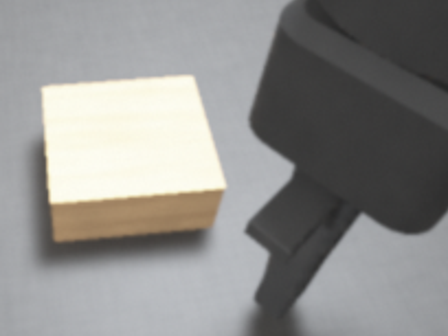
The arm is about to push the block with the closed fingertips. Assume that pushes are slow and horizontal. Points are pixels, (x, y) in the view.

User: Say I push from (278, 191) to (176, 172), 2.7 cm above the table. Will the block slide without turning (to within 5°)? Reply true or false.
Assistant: false
